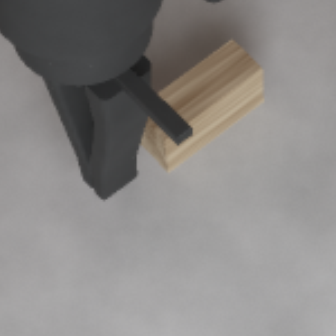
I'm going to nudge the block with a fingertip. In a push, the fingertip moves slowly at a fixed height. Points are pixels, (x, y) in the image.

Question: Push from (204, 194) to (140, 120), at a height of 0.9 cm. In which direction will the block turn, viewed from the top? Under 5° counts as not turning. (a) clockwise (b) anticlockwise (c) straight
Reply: a
